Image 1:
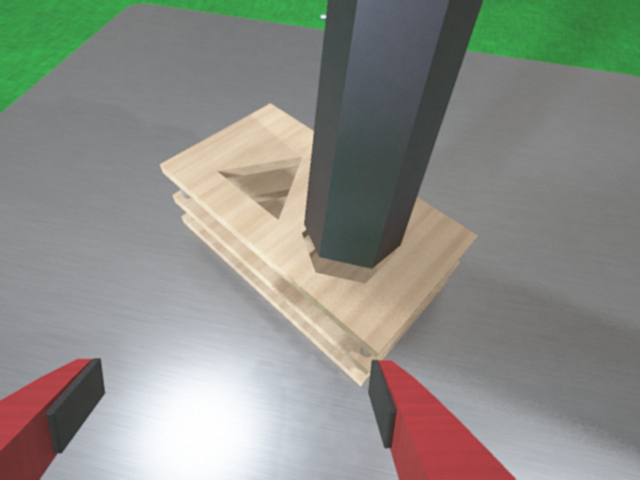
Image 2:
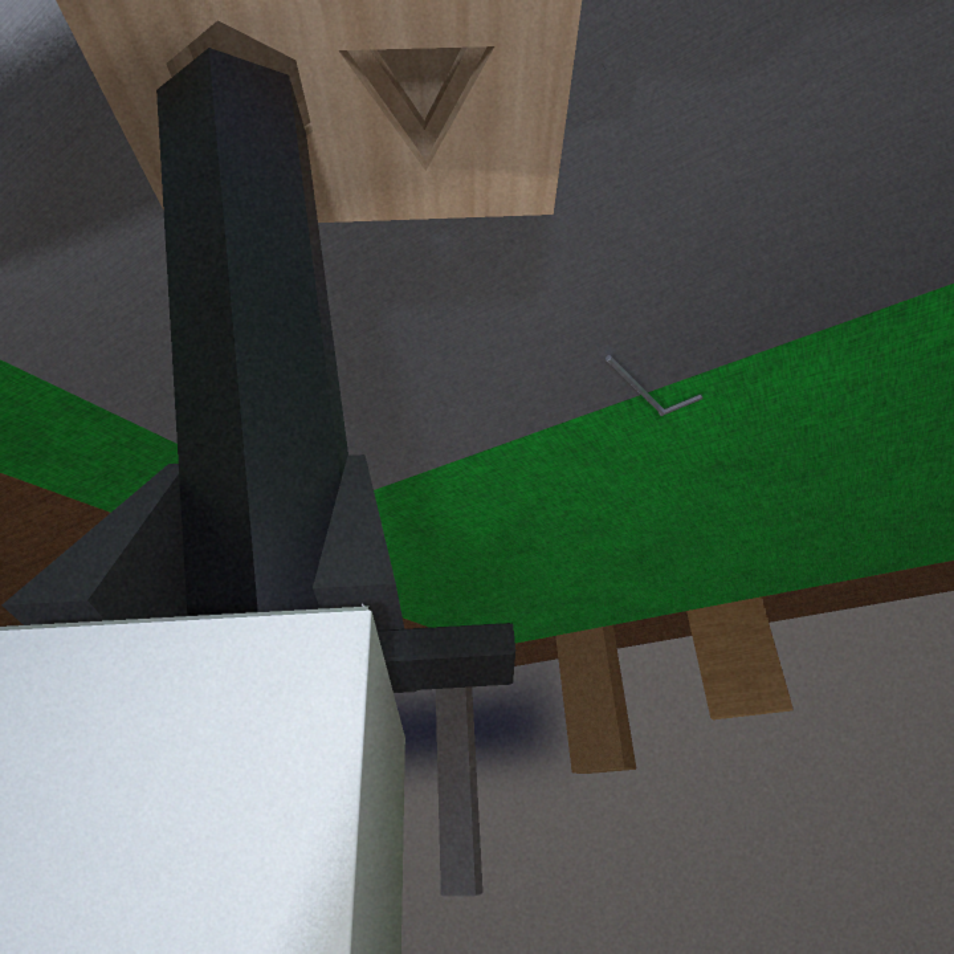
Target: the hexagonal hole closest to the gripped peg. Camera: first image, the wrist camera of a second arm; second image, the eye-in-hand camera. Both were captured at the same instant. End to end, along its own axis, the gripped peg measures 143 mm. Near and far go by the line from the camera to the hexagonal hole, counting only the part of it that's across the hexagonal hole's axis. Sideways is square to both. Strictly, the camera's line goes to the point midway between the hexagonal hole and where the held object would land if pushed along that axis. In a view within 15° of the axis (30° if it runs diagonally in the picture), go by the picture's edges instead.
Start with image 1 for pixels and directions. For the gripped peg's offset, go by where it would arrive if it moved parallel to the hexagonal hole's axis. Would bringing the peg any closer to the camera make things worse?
Yes
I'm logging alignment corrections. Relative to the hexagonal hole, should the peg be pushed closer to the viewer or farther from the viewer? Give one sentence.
It should be pushed farther from the viewer.
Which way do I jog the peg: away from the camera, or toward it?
away
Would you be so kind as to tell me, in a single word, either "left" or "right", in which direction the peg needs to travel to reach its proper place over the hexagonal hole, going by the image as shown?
left
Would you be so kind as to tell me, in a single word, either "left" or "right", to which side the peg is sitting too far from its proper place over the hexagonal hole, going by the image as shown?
right
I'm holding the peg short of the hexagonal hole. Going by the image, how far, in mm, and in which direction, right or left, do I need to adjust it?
0.8 mm, left
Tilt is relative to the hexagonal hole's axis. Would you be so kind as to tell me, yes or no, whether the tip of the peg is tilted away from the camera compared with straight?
No
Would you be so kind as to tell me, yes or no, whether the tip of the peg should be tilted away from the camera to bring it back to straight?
Yes
